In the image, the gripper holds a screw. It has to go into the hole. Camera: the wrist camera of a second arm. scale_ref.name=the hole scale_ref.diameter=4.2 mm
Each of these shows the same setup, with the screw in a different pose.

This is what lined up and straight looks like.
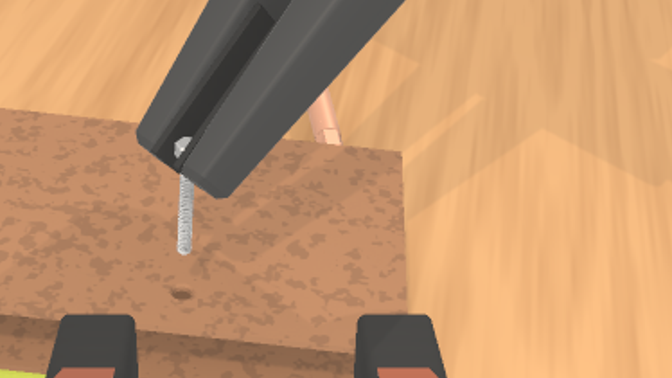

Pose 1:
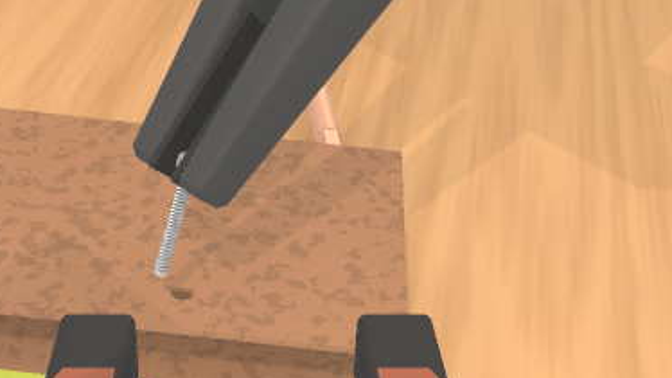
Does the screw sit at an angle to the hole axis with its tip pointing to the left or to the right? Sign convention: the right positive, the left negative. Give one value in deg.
-12
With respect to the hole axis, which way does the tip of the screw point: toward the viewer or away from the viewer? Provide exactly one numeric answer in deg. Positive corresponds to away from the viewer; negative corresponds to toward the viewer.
-13
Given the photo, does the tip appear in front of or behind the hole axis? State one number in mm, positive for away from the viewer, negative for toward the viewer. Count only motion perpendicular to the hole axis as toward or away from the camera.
-4.4
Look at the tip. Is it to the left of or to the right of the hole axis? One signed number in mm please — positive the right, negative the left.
-4.8

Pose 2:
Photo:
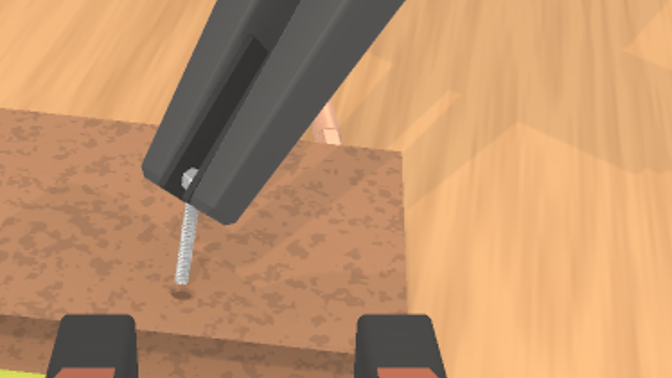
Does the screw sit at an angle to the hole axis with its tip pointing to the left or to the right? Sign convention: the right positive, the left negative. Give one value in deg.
-4
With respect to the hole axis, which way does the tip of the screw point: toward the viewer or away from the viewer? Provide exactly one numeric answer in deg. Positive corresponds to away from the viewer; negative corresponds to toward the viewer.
-4
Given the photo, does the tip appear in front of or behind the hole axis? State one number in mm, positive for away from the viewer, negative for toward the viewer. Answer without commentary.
1.1
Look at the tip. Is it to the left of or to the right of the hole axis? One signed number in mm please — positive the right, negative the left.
-0.3
